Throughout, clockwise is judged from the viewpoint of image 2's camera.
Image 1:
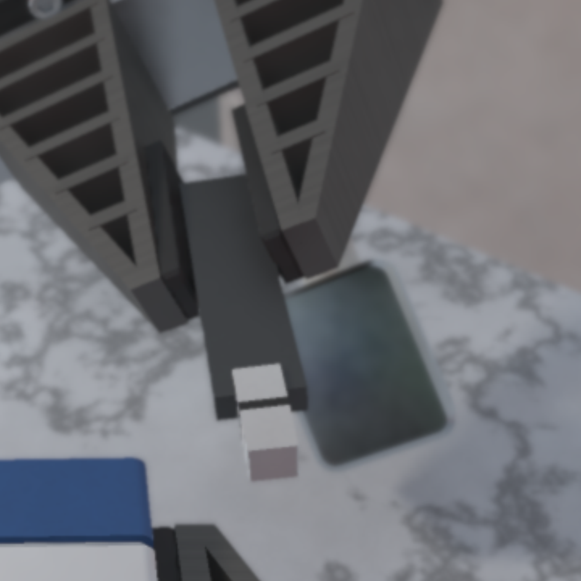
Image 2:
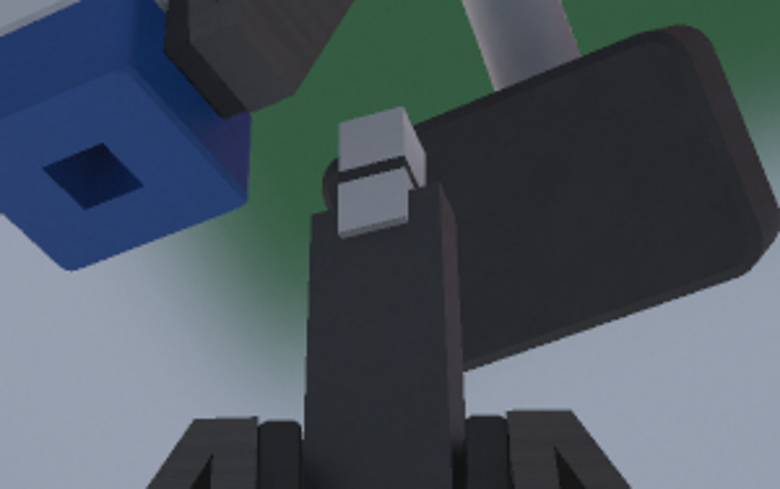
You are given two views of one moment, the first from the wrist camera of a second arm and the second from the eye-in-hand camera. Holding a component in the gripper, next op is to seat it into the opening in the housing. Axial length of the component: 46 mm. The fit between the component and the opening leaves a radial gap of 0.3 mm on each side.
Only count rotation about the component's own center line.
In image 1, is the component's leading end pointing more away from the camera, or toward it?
Toward
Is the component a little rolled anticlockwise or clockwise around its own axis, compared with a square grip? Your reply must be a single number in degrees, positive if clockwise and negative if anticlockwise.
-18.4
